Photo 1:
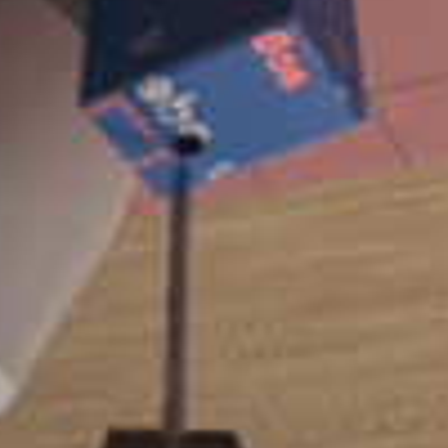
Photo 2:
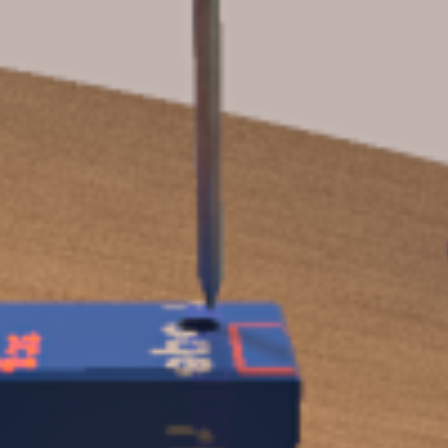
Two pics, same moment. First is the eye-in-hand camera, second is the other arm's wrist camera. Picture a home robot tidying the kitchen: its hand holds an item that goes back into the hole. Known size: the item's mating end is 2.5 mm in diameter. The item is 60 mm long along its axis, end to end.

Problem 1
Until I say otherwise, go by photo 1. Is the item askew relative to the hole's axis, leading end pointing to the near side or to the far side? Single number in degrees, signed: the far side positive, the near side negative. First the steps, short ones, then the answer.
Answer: If it were straight, the item would be seen about 45° from end-on
It's seen about 41° from end-on
Its rear end leans 45 - 41 = 4° to the near side, so its leading end points to the far side
Answer: 4
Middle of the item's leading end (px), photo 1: (182, 157)
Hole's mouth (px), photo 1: (188, 145)
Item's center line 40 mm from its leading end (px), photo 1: (174, 396)
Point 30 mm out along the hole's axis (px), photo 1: (184, 327)
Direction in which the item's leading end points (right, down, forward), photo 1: [0.02, -0.76, 0.66]
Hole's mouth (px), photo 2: (198, 325)
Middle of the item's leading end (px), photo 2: (211, 311)
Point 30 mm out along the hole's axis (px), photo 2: (203, 25)
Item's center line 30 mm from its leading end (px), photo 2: (206, 15)
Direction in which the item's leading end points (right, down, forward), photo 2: [0.03, 0.86, 0.51]
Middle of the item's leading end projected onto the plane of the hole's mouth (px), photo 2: (210, 323)
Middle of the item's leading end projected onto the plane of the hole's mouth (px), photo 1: (182, 151)
